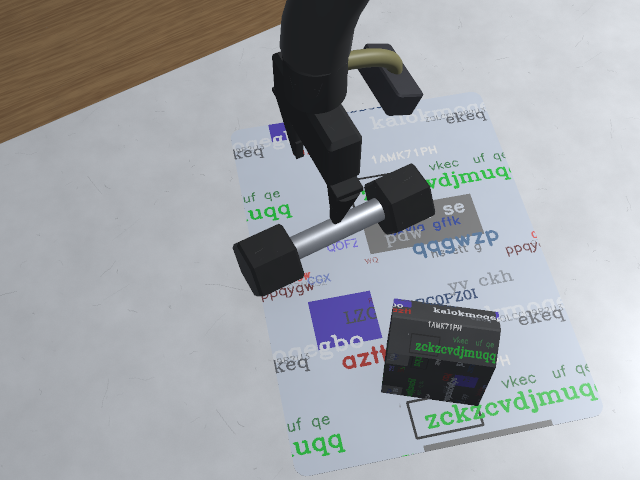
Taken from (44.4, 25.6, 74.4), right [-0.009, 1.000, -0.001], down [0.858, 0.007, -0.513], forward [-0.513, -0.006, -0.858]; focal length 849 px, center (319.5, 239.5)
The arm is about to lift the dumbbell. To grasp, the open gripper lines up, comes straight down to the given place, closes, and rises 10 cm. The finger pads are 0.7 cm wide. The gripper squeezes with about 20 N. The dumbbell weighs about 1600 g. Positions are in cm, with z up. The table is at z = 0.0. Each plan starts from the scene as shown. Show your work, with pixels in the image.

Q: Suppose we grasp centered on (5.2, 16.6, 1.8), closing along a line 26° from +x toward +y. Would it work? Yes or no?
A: Open fingertips: (218, 249) and (245, 305)
Their height above the table: 1.8 cm
Way in: clear.
Between the pads: nothing. They close 0.8 cm to the side of it.
Answer: No

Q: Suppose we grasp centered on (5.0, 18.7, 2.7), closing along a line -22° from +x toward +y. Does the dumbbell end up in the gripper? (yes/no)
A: Open fingertips: (237, 299) and (267, 241)
Their height above the table: 2.7 cm
Way in: a finger hits the dumbbell at (269, 227).
Answer: no
